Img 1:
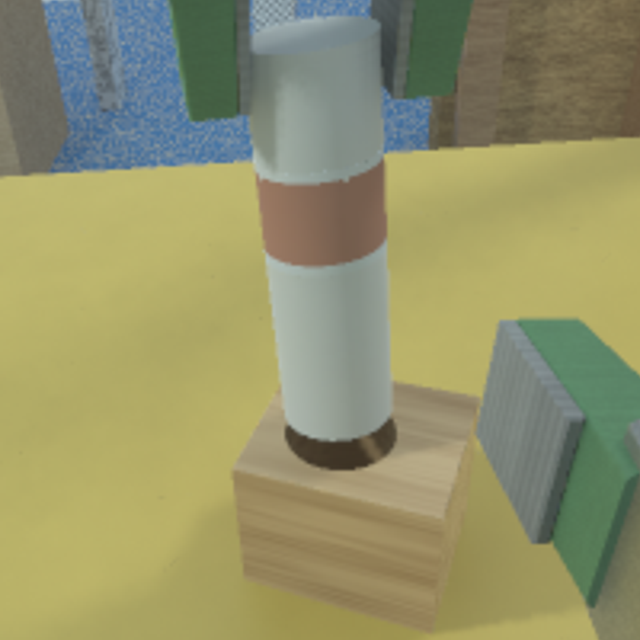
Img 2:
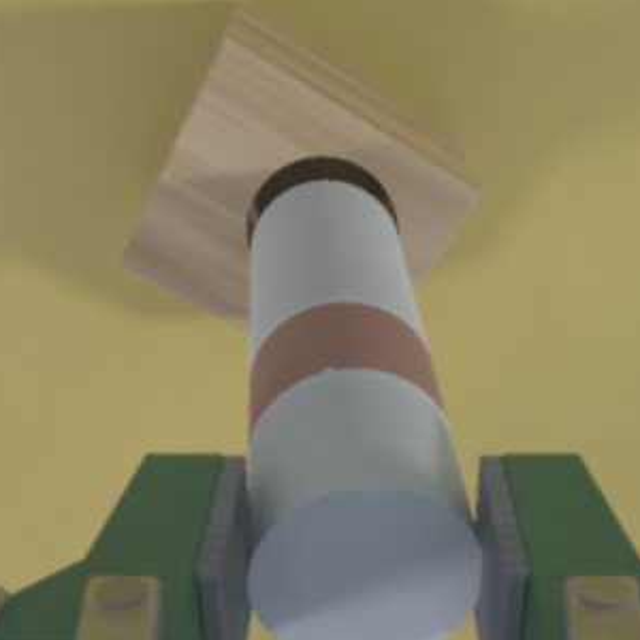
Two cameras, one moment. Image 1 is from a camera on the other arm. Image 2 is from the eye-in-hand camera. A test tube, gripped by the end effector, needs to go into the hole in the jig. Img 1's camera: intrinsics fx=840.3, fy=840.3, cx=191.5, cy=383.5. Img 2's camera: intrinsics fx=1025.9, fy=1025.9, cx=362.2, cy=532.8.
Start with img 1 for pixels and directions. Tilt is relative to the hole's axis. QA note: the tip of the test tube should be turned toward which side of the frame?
Left

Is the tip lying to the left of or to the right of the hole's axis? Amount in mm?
Left, 0.6 mm

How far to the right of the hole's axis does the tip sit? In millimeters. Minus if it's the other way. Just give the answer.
-0.6

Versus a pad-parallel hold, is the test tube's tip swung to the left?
No

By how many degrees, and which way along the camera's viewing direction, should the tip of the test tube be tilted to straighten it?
3.3° away from the camera

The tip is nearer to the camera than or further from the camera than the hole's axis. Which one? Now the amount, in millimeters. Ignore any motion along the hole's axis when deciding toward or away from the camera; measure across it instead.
Further, 1.0 mm

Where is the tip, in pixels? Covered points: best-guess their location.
[337, 410]

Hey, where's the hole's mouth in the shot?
[340, 431]

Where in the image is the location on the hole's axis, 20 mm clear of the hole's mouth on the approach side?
[340, 371]

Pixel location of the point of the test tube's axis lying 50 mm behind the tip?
[324, 232]

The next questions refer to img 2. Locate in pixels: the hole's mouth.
[322, 234]

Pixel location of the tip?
[325, 252]

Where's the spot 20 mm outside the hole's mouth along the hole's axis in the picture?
[323, 272]

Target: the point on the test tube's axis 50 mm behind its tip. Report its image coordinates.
[342, 392]

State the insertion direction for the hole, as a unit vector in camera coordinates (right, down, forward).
[-0.04, -0.57, 0.82]

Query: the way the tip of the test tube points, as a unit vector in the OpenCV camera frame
[-0.08, -0.62, 0.78]

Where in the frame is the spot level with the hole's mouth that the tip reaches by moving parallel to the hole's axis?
[324, 240]

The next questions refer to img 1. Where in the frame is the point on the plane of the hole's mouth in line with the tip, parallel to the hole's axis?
[338, 429]
